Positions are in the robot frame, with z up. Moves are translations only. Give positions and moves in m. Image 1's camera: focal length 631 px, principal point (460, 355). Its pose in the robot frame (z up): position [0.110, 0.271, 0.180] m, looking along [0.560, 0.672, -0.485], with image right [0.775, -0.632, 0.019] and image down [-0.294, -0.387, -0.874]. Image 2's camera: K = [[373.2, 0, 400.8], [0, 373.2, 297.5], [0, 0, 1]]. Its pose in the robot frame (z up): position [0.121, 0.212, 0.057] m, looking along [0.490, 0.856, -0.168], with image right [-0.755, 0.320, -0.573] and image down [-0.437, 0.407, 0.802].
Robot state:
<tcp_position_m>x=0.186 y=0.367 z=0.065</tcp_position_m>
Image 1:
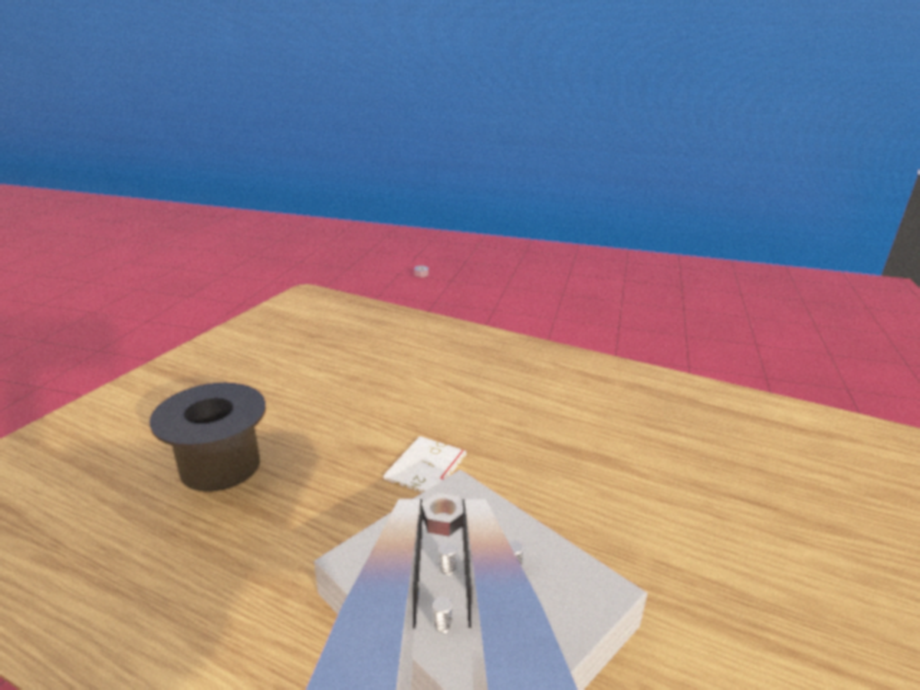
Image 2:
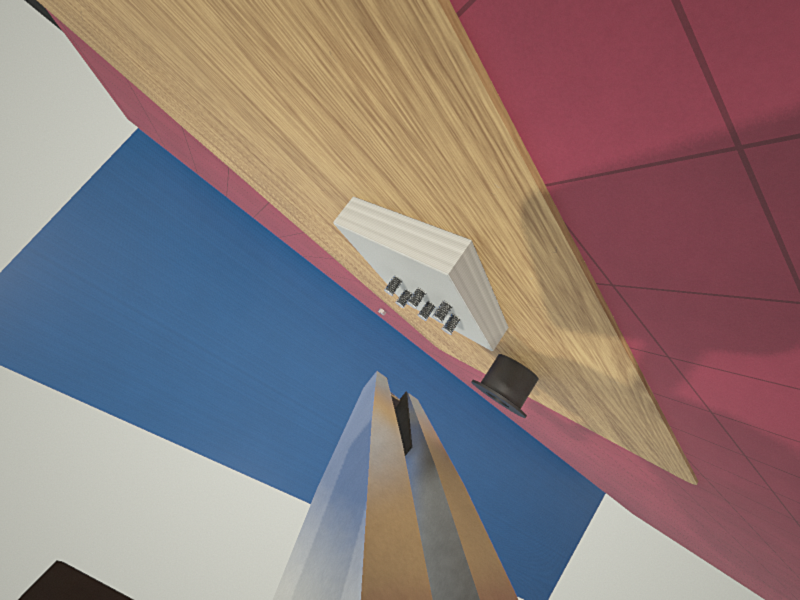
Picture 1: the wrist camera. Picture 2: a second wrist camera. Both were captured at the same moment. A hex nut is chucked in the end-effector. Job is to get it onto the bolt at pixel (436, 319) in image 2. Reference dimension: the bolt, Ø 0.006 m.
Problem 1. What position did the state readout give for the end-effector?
x=0.186 y=0.367 z=0.065

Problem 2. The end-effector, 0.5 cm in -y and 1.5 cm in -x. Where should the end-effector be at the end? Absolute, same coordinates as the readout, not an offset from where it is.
x=0.171 y=0.362 z=0.065
